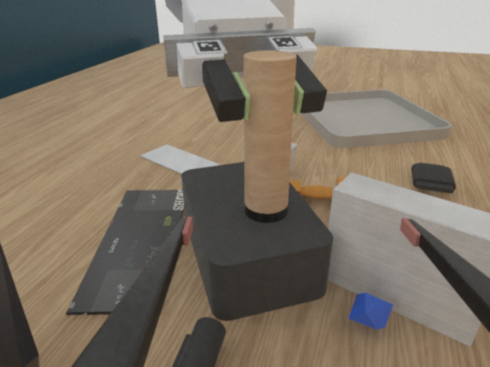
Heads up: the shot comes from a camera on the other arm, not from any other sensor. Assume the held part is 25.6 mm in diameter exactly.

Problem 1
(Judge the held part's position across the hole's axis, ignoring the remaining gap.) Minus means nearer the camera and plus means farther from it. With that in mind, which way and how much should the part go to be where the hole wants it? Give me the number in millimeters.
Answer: +2.3 mm
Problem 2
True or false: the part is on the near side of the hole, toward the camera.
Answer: True
